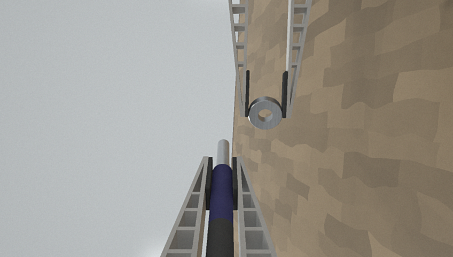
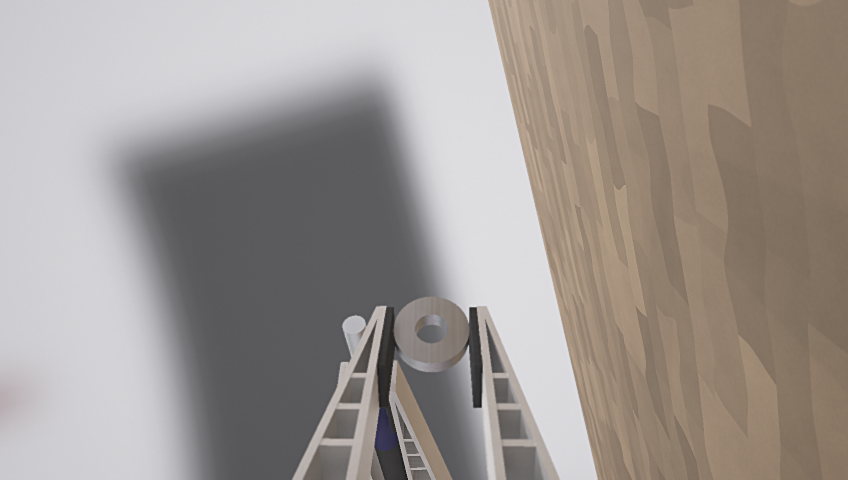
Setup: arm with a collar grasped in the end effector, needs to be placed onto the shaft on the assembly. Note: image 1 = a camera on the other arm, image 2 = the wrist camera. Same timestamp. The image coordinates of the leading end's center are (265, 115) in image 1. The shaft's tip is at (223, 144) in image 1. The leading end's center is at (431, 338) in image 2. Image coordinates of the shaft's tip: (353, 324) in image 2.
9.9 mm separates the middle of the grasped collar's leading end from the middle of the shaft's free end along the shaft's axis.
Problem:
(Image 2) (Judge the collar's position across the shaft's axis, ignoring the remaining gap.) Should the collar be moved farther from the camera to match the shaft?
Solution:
Yes

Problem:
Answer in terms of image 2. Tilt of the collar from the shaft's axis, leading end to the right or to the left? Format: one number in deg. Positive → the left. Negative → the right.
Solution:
2

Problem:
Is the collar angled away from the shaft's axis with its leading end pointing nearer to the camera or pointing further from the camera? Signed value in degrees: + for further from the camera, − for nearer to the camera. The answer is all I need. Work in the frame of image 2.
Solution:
9

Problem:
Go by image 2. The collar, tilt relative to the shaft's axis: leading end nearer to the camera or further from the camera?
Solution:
Further
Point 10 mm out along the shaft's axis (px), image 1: (223, 136)
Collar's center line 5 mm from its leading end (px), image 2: (431, 329)
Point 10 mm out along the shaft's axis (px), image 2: (347, 302)
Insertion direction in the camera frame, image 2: [0.09, 0.72, 0.69]
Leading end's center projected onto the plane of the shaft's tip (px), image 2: (434, 360)
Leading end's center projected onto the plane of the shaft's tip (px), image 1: (267, 122)
